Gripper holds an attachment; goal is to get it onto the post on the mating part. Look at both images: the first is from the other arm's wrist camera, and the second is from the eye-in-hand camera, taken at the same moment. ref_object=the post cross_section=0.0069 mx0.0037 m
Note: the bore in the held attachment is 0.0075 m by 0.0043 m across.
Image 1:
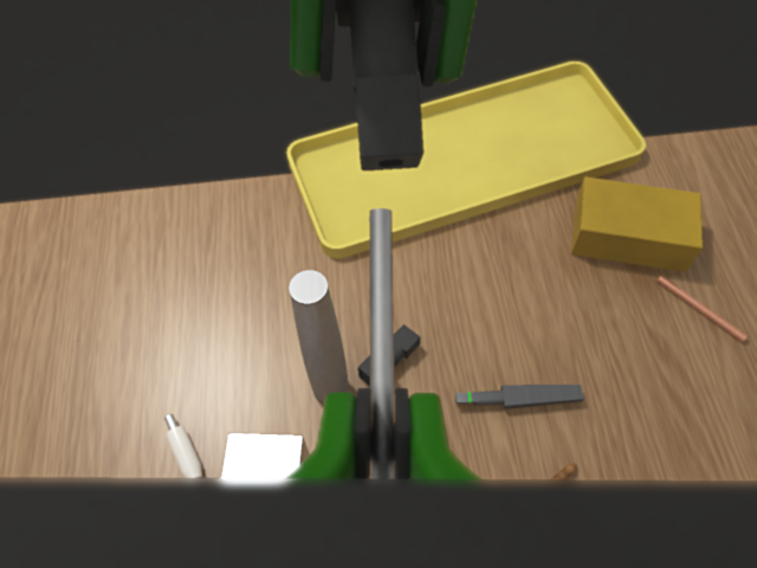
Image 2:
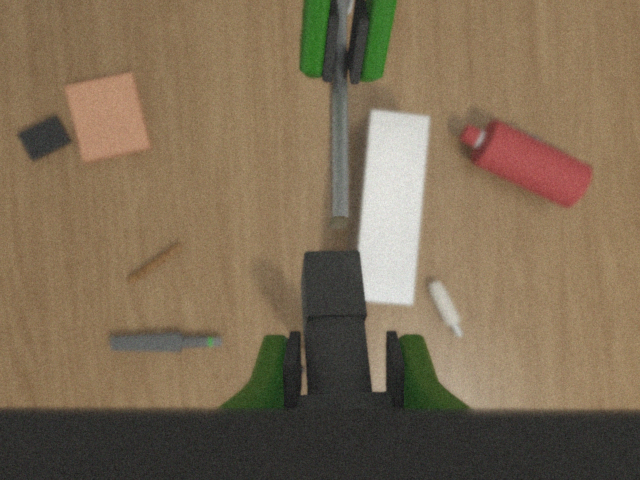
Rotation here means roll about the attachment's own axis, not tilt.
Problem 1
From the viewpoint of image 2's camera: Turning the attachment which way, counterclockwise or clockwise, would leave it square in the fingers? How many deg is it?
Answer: Counterclockwise, 7°
